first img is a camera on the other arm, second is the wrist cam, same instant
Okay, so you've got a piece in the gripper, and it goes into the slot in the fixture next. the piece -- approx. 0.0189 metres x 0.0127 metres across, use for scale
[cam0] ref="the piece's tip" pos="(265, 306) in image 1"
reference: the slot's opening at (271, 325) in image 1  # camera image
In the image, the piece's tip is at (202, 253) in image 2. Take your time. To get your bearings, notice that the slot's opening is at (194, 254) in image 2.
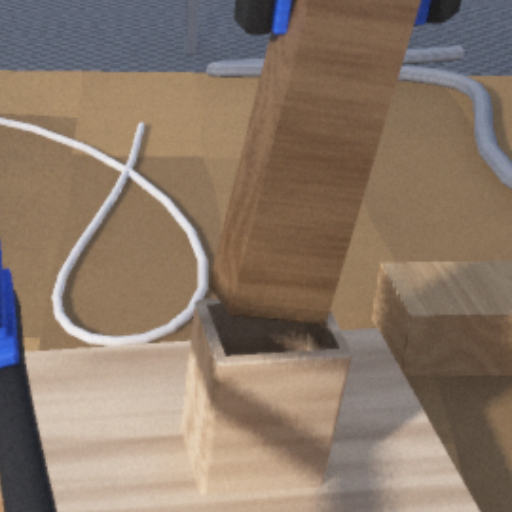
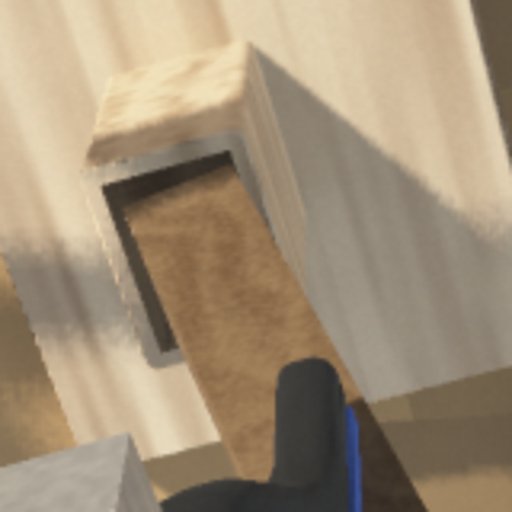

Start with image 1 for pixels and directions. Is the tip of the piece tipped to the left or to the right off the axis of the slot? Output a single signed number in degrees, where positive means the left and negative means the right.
6
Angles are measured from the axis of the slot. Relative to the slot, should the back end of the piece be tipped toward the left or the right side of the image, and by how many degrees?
Toward the left side, 6 degrees
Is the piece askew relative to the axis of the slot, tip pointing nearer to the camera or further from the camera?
Nearer
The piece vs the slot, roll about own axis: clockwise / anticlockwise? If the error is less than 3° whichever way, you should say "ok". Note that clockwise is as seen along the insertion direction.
ok
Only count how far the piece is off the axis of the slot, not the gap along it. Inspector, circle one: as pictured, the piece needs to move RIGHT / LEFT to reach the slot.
Right
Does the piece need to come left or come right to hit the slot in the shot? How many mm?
Right, 1.6 mm
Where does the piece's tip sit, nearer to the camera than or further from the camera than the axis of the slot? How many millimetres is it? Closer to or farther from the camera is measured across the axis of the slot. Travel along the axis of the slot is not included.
Further, 0.9 mm
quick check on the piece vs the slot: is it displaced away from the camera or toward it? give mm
away from the camera, 0.9 mm
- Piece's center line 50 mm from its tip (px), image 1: (336, 45)
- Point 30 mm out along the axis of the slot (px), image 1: (293, 192)
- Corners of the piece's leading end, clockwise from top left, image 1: (211, 289), (298, 298), (321, 324), (230, 315)
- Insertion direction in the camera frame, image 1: [0.02, 0.81, 0.59]
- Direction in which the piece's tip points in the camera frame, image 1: [-0.16, 0.92, 0.36]
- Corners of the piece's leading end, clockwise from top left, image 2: (127, 207), (226, 167), (272, 296), (179, 335)
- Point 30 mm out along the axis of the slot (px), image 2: (179, 367)
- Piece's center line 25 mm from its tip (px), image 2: (260, 369)
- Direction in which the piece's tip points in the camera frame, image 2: [-0.31, -0.58, 0.76]
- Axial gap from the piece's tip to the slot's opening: 3.5 mm
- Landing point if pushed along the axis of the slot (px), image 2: (203, 241)
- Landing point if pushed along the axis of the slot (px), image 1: (263, 321)
